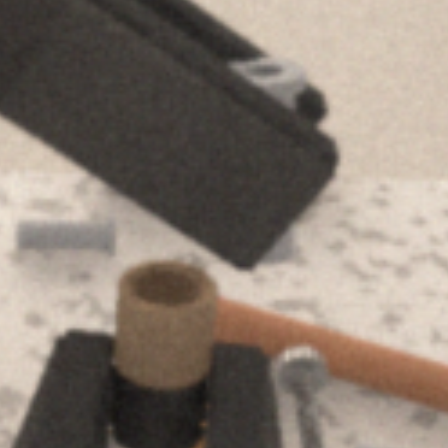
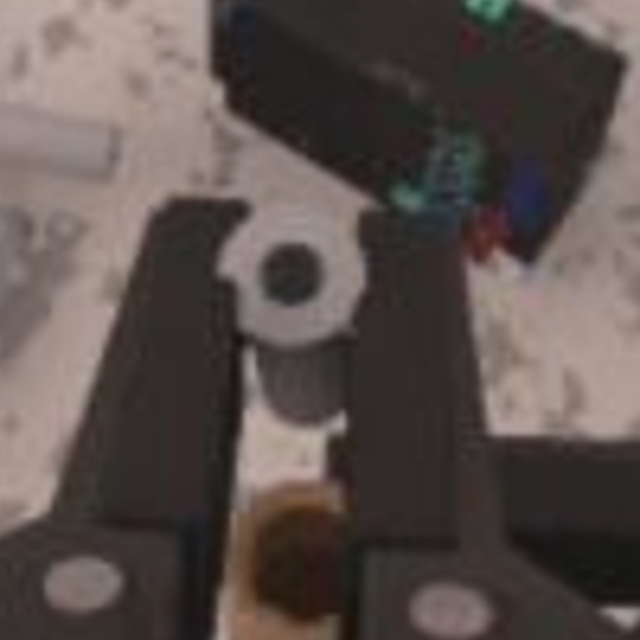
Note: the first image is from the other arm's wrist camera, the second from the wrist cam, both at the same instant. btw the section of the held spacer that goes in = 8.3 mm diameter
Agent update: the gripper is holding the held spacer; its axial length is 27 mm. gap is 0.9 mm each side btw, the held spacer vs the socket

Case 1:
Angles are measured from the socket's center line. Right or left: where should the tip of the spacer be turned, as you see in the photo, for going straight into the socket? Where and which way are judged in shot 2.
left
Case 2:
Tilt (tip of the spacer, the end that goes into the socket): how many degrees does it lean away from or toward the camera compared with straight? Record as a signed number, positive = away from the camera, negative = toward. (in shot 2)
6°
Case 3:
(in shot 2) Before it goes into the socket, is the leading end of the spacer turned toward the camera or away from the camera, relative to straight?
away
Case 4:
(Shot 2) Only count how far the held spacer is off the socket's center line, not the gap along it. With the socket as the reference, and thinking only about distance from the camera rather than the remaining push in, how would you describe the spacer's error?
Further from the camera than the target
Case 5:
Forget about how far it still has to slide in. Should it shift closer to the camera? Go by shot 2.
Yes
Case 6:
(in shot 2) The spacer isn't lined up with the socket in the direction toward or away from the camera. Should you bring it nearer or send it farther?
Nearer
